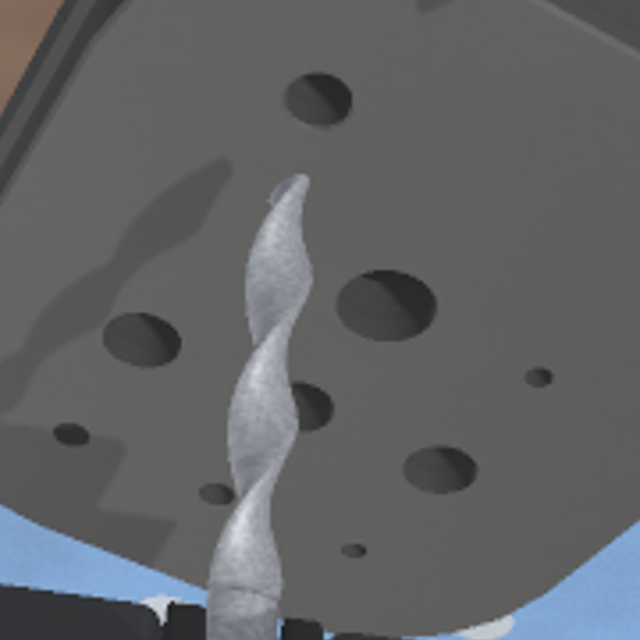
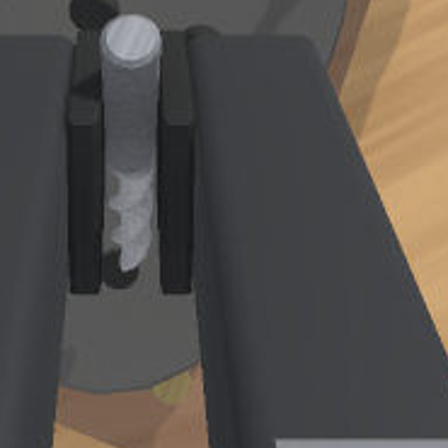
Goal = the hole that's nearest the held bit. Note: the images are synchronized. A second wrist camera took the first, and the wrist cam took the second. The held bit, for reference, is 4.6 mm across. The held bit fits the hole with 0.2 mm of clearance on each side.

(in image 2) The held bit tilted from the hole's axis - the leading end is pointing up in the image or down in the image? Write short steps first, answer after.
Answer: Leading end at (130, 253)
50 mm back along its center line: (130, 79)
If it were straight, that would be at (144, 190)
The difference has a component of 112.6 px up in the image
At about 12.37 px/mm, that's 112.6 / 12.37 = 9.1 mm
Its tail end leans asin(9.1 / 50) = 10° that way, so its leading end points down in the image
Answer: down
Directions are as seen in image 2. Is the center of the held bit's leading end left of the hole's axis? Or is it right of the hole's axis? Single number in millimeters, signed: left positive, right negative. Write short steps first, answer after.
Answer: Leading end at (130, 253), hole at (118, 269)
Gap along the axis ≈ 8.8 mm
Pushed straight in, it lands at (129, 259)
Its miss has a component of 10.4 px right
Scale that way ≈ 7.99 px/mm
Offset = 10.4 / 7.99 = 1.3 mm
Answer: -1.3
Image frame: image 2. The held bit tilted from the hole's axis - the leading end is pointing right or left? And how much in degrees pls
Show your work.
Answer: Leading end at (130, 253)
50 mm back along its center line: (130, 79)
If it were straight, that would be at (144, 190)
The difference has a component of 13.6 px left
At about 12.52 px/mm, that's 13.6 / 12.52 = 1.1 mm
Its tail end leans asin(1.1 / 50) = 1° that way, so its leading end points right
Answer: right, 1°
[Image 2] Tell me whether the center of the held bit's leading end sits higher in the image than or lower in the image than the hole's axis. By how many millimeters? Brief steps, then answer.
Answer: Leading end at (130, 253), hole at (118, 269)
Gap along the axis ≈ 8.8 mm
Pushed straight in, it lands at (129, 259)
Its miss has a component of 9.1 px up in the image
Scale that way ≈ 8.2 px/mm
Offset = 9.1 / 8.2 = 1.1 mm
Answer: higher, 1.1 mm
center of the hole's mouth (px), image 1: (319, 102)
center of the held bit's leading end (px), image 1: (288, 192)
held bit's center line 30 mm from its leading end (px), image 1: (246, 574)
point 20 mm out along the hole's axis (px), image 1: (296, 296)
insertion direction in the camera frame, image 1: [0.11, -0.78, 0.61]
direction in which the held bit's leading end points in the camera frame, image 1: [0.11, -0.88, 0.46]
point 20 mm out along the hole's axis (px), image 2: (121, 253)
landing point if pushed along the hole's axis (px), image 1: (299, 111)
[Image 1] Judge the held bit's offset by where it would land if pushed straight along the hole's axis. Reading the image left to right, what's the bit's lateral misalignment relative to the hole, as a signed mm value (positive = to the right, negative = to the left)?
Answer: -1.4 mm
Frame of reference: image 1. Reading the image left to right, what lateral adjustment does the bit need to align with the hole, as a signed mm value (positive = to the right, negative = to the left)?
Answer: +1.4 mm
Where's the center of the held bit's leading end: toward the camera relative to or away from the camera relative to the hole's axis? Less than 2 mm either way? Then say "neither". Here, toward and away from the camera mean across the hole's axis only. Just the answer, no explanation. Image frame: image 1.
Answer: neither
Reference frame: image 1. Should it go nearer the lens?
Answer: Yes
